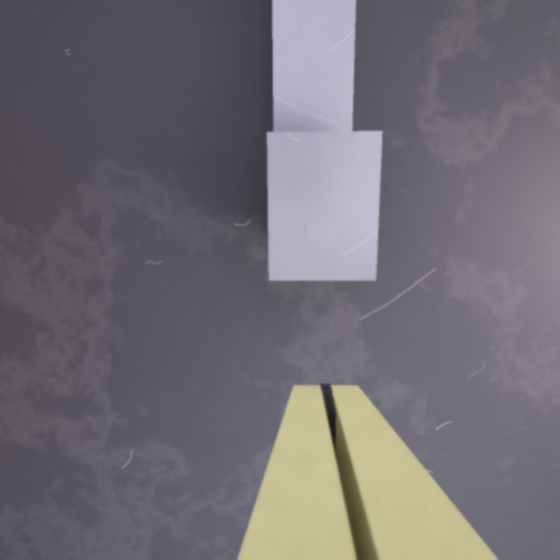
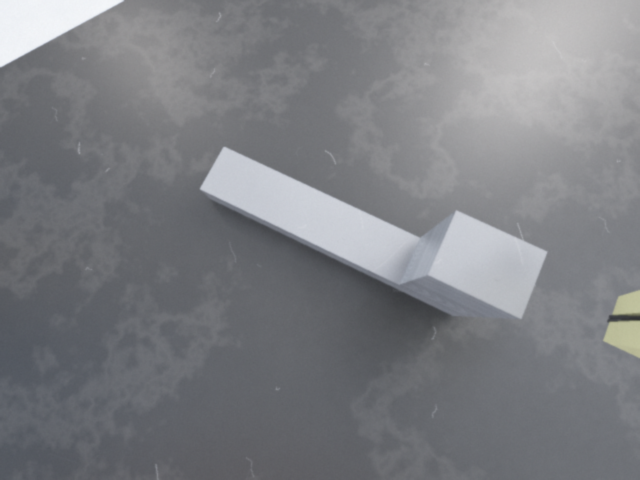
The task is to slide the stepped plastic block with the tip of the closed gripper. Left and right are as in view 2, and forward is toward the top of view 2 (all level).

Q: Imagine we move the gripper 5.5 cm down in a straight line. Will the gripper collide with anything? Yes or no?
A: No
